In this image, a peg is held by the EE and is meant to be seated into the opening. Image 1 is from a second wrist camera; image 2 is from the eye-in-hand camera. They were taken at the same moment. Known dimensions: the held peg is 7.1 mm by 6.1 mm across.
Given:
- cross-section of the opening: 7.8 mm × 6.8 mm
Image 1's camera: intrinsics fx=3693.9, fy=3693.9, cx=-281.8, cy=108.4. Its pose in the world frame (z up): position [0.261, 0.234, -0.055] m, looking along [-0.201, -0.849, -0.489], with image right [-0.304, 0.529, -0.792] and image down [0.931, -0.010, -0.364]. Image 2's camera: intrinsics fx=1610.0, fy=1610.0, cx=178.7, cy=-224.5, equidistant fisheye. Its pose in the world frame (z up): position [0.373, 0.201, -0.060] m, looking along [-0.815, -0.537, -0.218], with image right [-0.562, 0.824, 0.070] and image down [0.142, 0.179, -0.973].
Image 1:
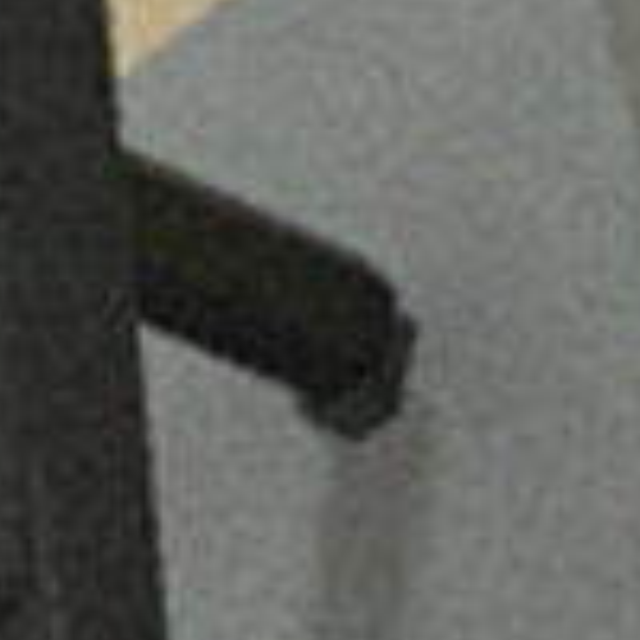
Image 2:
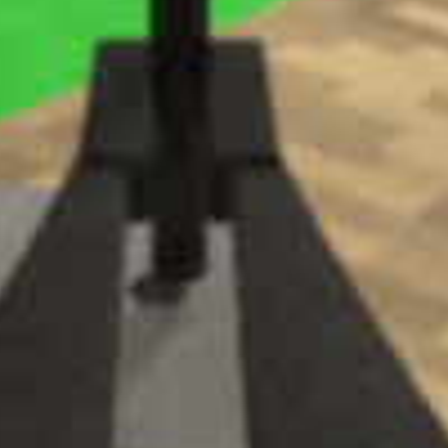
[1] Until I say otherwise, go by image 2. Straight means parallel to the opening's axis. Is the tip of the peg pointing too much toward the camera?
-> Yes
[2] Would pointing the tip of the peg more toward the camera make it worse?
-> Yes
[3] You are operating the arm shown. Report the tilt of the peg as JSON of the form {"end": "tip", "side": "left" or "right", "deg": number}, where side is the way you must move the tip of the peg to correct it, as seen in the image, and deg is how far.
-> {"end": "tip", "side": "left", "deg": 4.1}
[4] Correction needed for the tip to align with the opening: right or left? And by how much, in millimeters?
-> left, 2.5 mm
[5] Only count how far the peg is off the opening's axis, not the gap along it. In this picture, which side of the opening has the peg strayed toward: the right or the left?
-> It has strayed toward the right.
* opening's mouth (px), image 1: [351, 372]
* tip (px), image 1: [347, 332]
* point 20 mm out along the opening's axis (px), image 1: [14, 215]
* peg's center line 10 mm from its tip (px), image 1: [168, 251]
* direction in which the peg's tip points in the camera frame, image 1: [0.83, 0.37, 0.41]
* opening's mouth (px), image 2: [156, 289]
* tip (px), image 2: [179, 273]
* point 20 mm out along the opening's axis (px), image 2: [167, 143]
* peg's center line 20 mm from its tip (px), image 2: [179, 120]
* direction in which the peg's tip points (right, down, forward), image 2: [0.00, 0.99, 0.16]
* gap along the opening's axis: 2.9 mm
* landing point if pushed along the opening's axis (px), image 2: [177, 293]
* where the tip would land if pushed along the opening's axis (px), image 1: [393, 353]
